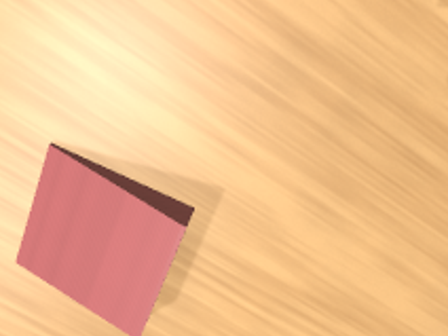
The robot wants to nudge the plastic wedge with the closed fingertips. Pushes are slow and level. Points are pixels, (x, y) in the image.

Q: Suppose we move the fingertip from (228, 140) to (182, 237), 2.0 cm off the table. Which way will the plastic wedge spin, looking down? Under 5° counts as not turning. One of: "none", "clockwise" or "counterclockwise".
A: clockwise
